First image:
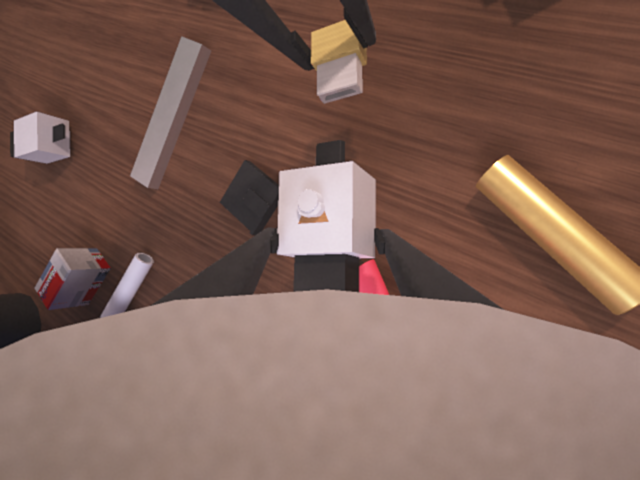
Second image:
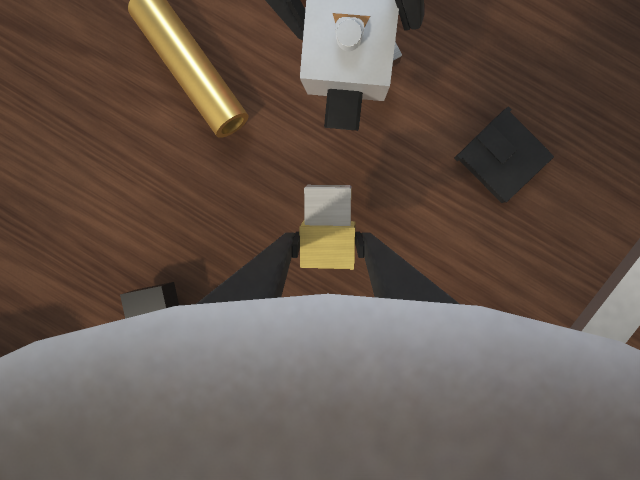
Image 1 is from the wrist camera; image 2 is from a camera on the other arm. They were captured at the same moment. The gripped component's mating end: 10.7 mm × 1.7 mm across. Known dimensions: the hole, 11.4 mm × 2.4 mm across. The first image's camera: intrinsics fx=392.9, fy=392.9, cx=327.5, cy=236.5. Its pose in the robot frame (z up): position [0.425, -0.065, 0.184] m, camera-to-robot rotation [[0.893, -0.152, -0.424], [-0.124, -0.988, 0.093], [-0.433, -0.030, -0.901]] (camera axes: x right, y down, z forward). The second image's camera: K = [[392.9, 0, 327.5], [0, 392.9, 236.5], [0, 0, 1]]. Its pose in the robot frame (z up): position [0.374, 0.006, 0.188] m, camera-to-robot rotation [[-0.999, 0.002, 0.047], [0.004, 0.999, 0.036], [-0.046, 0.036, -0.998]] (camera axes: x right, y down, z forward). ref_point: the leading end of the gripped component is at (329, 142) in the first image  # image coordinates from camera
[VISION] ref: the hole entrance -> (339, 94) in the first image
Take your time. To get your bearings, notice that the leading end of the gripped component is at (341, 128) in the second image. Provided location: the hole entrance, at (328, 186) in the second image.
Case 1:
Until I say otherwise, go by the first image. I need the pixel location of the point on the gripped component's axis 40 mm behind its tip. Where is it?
(327, 263)
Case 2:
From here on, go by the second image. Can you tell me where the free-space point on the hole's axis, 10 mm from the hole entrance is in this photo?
(328, 153)
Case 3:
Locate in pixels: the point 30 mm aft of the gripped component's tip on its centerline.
(351, 24)
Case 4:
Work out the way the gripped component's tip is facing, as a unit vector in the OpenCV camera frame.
[-0.10, 0.98, 0.14]
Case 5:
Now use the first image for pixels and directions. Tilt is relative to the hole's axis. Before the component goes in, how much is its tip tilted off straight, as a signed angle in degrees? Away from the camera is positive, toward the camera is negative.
-9.2°
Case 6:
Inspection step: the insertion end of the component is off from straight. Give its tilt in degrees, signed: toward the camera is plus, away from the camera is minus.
9.2°
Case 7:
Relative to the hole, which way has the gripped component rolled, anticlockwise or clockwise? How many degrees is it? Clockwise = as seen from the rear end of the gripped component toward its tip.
anticlockwise, 1.4°
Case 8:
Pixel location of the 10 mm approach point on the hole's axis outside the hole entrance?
(340, 119)
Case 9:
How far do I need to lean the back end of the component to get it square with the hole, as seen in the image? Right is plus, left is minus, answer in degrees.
1.5°
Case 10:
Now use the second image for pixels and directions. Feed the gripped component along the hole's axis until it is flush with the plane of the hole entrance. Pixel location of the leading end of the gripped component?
(340, 186)
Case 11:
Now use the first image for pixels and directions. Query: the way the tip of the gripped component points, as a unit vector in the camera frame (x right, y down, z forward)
[0.02, -0.99, 0.14]
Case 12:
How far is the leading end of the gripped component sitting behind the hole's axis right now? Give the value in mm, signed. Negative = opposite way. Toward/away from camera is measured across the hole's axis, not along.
2
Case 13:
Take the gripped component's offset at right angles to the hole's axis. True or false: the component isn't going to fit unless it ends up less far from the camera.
True
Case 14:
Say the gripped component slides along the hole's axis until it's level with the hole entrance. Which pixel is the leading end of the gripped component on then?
(329, 97)
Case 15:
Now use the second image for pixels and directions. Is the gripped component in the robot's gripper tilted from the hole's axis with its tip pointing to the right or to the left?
left
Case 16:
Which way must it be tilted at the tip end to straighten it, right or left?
right
